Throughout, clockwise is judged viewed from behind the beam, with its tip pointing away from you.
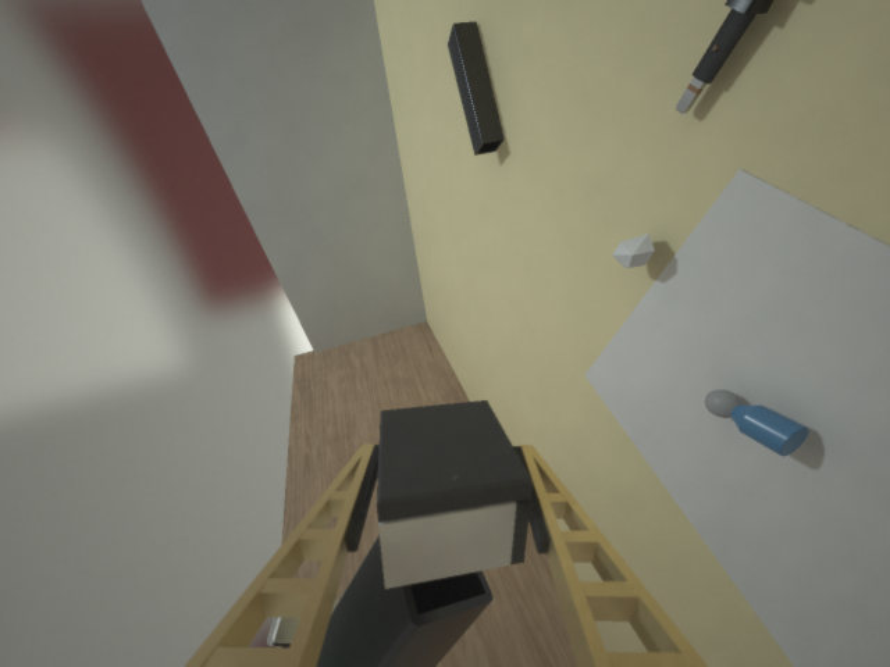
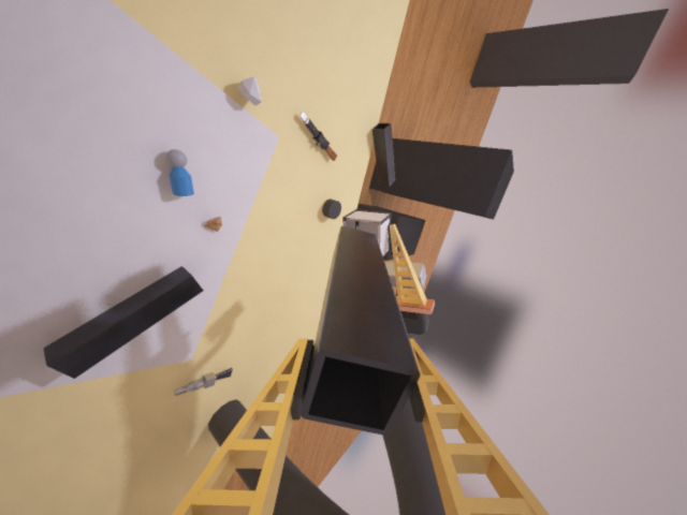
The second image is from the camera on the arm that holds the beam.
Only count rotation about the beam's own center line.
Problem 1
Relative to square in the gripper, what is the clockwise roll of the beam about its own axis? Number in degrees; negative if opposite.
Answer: 16
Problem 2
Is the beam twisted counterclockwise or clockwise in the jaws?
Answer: clockwise
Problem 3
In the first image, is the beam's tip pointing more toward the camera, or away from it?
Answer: toward
